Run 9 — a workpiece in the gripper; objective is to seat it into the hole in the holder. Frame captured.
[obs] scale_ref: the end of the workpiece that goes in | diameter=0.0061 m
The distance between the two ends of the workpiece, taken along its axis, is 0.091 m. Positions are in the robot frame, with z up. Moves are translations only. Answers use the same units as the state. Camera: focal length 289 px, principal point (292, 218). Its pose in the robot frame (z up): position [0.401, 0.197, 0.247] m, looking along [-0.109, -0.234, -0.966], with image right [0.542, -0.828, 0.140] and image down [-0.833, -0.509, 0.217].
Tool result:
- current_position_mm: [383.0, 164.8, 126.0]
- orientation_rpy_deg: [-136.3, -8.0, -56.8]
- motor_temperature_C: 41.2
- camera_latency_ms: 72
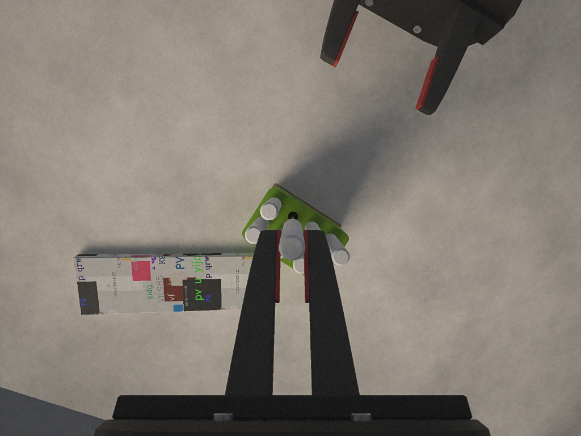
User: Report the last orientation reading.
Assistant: [-136.3, -8.0, -56.8]
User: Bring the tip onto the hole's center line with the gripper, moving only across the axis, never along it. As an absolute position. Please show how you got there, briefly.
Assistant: Now at [383.0, 164.8, 126.0]
Move by [0.1, -0.3, 0.0]
x: 383.0 + 0.1 = 383.1
y: 164.8 - 0.3 = 164.5
z: 126.0 + 0.0 = 126.0
Answer: [383.1, 164.5, 126.0]
